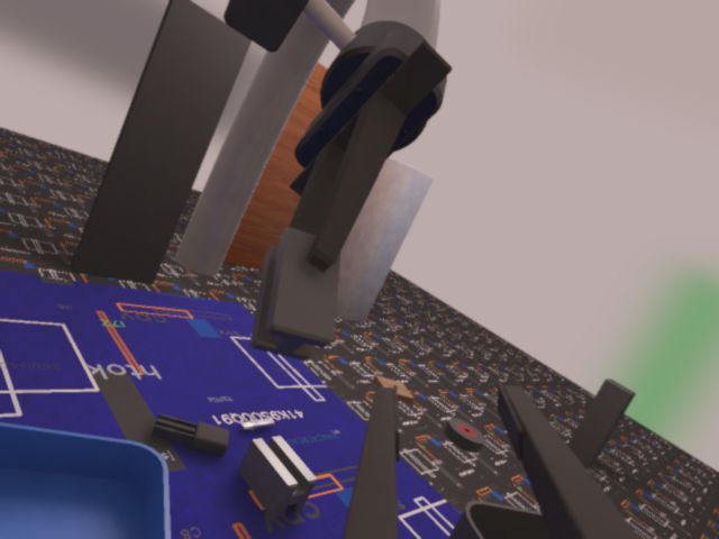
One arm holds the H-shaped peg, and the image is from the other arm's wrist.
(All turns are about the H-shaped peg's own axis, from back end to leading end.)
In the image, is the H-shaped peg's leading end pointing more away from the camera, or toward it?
toward
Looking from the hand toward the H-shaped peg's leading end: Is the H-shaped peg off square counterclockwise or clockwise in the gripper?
clockwise
